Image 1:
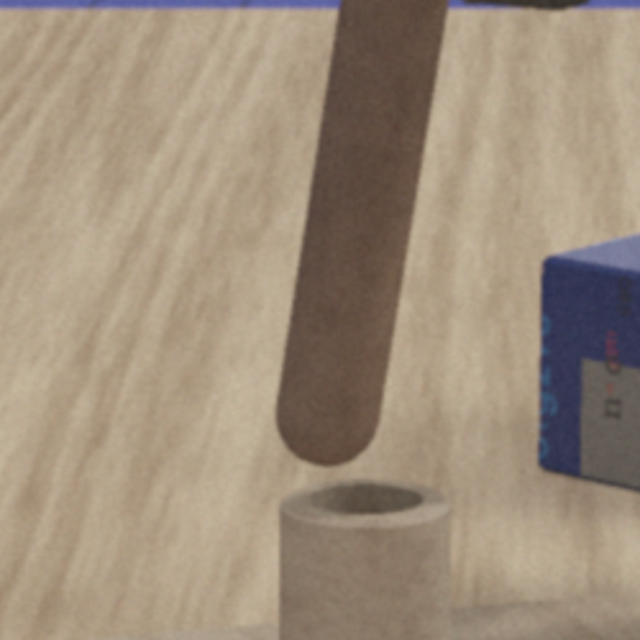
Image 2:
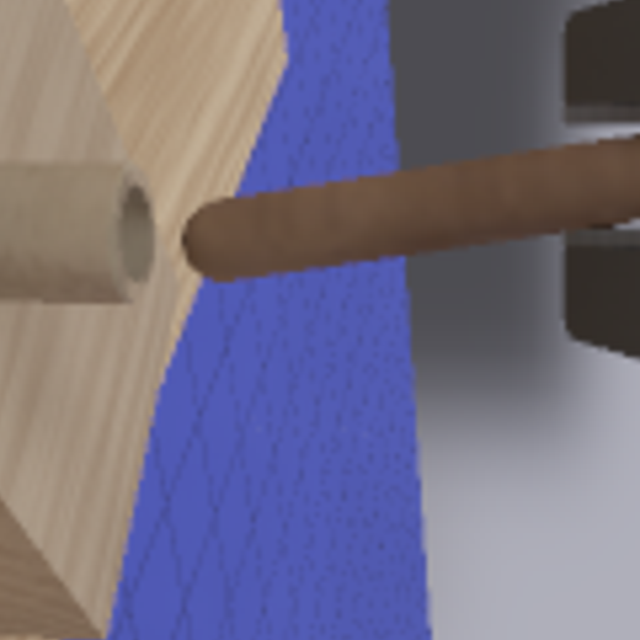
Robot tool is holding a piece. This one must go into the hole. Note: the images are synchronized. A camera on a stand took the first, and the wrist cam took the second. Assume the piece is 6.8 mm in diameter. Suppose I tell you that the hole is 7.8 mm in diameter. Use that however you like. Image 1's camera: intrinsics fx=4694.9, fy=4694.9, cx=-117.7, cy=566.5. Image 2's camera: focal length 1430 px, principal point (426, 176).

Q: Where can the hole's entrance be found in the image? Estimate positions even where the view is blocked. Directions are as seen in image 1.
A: (364, 499)
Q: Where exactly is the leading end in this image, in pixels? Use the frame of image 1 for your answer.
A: (319, 463)
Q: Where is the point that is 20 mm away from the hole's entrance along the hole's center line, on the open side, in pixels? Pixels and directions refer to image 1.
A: (366, 198)
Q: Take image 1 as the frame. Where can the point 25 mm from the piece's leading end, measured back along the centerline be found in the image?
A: (380, 89)
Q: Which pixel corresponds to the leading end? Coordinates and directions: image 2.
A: (185, 246)
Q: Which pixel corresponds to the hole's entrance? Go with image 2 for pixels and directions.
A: (136, 232)
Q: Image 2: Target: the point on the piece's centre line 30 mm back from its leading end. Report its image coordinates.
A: (549, 191)
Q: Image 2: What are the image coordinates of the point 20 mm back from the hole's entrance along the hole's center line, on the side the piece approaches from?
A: (385, 233)
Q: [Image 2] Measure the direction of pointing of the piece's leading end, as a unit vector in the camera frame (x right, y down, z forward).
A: [-0.98, 0.15, 0.16]
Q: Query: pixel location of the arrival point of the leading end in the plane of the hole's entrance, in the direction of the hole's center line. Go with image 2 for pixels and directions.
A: (149, 246)
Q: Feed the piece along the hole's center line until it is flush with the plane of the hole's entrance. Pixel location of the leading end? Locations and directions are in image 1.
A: (319, 507)
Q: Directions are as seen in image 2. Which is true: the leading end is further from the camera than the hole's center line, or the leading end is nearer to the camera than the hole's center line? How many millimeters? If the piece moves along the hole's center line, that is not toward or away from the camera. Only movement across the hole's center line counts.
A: Further, 3 mm
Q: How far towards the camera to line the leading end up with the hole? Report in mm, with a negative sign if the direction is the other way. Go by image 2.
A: 3
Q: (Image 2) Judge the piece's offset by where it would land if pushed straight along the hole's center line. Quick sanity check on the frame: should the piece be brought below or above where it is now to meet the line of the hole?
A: Above
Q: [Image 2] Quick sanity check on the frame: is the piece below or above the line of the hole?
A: Below
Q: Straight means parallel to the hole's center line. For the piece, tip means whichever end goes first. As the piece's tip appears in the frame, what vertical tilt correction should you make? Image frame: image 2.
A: Tip tilted up
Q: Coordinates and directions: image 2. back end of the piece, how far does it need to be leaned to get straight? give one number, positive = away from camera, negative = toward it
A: +3°
